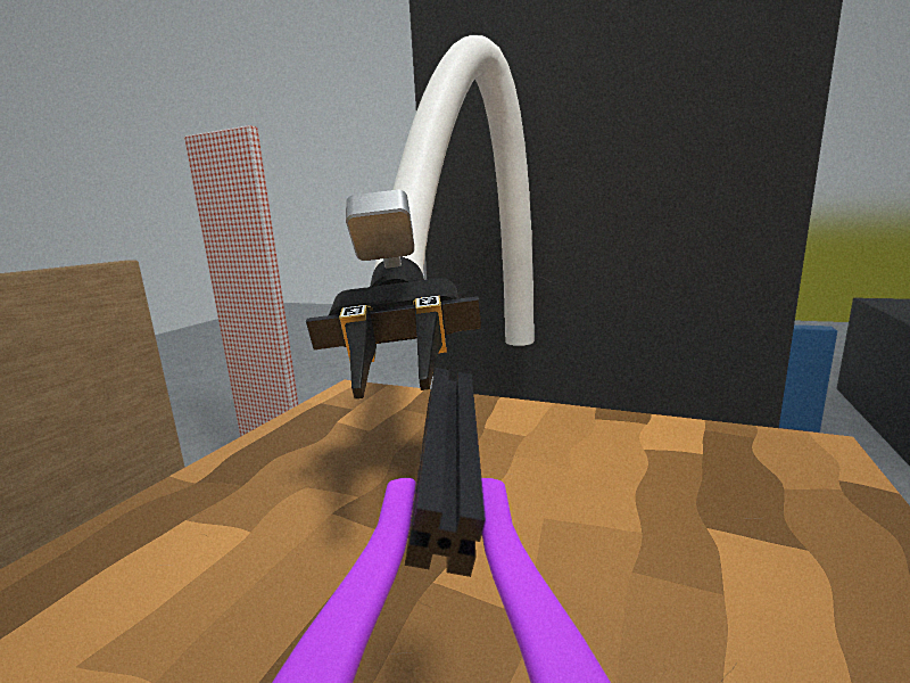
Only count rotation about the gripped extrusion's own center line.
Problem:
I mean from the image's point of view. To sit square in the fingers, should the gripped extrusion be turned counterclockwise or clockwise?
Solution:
Counterclockwise
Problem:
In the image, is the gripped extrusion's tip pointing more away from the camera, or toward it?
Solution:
Away
